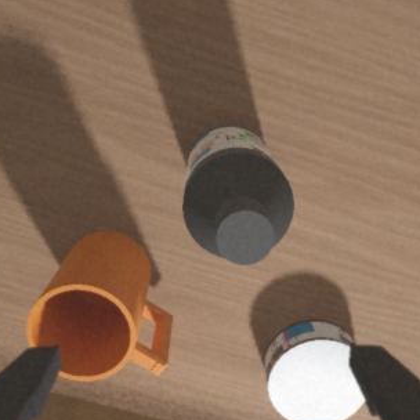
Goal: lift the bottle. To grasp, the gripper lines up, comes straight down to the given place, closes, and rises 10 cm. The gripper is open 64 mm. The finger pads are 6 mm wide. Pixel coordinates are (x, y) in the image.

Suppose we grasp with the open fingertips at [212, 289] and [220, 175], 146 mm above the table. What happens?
A finger catches its edge, and pushes it aside.
